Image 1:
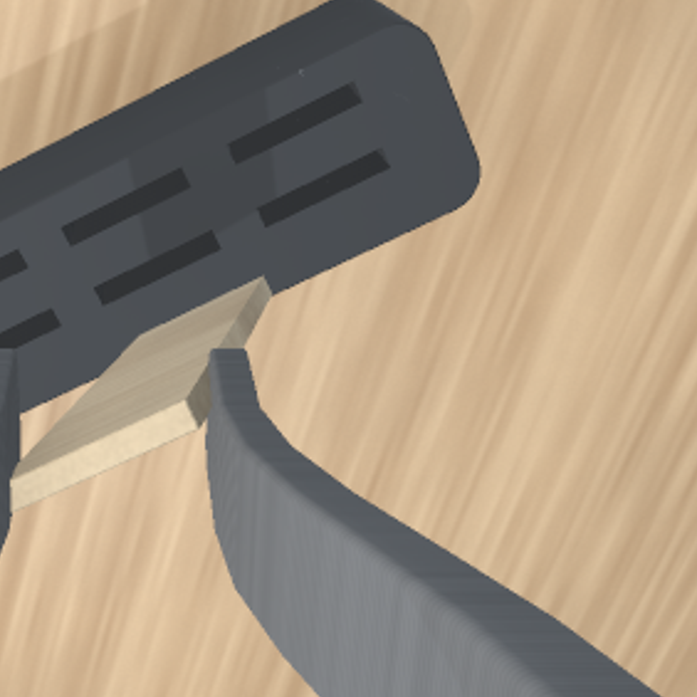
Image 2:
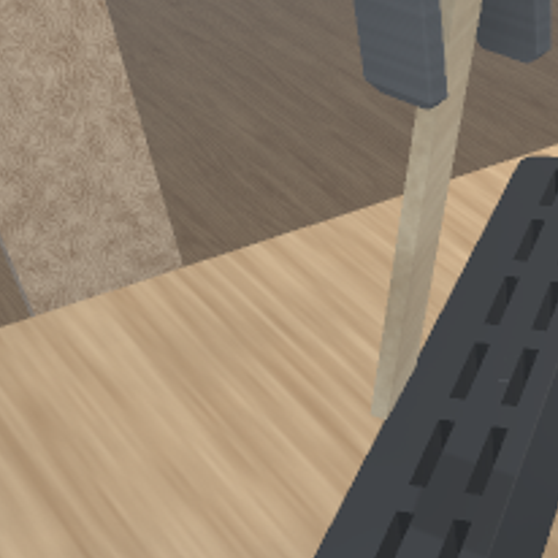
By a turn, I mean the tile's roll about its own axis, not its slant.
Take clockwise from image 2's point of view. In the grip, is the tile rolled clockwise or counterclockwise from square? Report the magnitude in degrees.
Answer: 27.8° counterclockwise

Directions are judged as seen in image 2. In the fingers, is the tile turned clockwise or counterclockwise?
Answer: Counterclockwise

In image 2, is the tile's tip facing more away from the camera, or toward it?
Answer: Away
